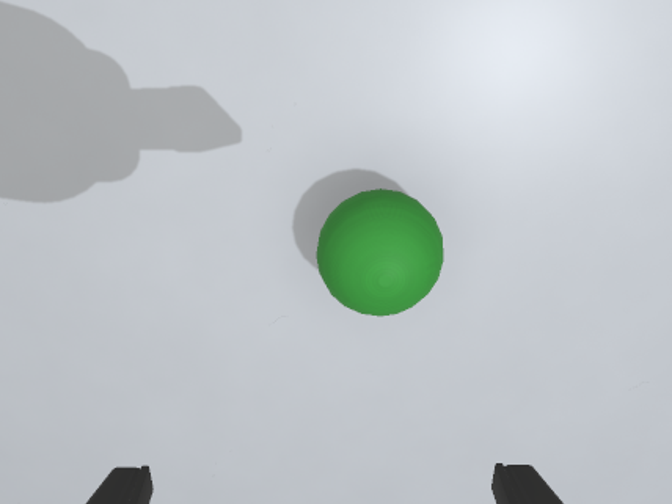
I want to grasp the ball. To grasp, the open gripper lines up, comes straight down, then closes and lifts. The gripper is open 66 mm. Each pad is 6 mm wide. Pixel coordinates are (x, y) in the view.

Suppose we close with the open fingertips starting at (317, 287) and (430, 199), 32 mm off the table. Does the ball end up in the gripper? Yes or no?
Yes
